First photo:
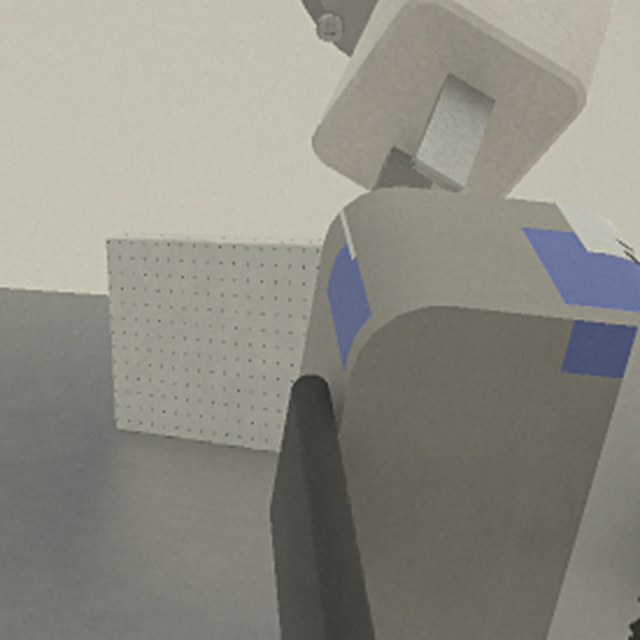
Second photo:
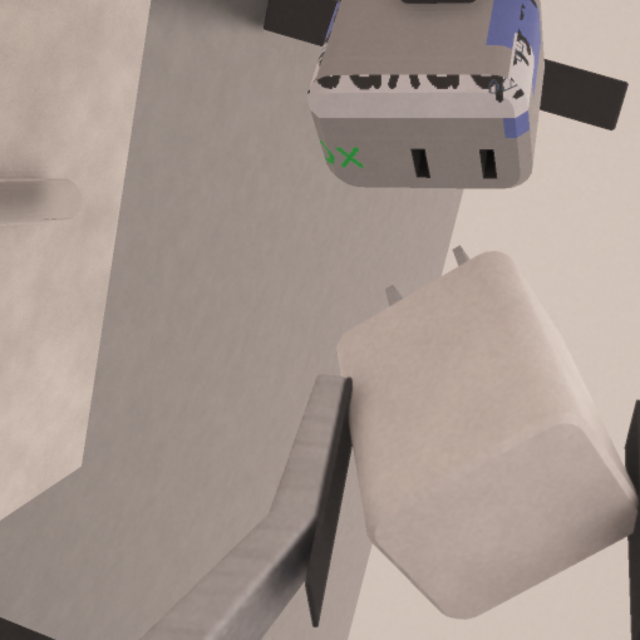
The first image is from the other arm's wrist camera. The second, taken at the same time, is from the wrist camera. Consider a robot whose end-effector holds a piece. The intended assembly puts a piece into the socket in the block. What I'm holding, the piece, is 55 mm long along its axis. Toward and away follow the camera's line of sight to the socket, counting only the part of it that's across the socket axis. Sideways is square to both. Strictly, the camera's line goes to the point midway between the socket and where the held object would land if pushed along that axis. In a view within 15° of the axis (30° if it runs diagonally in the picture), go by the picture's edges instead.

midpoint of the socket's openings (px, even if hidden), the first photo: [397, 325]
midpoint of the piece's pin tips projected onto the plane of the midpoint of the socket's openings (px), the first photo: [445, 321]
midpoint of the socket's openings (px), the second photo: [454, 163]
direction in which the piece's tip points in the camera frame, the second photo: [-0.21, -0.55, 0.81]

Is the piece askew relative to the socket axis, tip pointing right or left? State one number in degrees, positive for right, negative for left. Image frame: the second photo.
-15
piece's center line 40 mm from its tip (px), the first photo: [476, 34]
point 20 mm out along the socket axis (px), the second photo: [439, 245]
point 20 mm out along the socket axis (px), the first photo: [375, 252]
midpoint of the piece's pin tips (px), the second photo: [431, 279]
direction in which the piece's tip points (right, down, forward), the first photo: [-0.38, 0.69, -0.62]

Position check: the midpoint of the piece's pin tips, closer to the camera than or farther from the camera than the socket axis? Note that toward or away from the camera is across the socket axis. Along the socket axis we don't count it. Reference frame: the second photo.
closer

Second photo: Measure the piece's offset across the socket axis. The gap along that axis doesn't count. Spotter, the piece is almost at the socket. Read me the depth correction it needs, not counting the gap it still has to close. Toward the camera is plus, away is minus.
-5 mm
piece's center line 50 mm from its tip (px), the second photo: [501, 495]

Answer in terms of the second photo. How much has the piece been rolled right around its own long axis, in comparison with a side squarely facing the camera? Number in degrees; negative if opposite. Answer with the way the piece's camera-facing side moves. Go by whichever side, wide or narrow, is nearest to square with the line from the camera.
-15
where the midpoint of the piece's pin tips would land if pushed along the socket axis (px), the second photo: [456, 146]

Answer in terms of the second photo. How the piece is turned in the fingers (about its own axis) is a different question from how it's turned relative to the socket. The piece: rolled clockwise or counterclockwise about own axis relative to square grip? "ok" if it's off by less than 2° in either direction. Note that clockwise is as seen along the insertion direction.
counterclockwise

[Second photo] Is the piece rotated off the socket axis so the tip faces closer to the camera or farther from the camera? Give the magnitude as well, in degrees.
farther, 22°
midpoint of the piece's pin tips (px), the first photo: [405, 215]

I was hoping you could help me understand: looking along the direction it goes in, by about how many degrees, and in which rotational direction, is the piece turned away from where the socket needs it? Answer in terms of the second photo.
22° counterclockwise

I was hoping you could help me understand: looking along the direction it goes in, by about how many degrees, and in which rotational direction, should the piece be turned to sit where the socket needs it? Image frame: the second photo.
22° clockwise
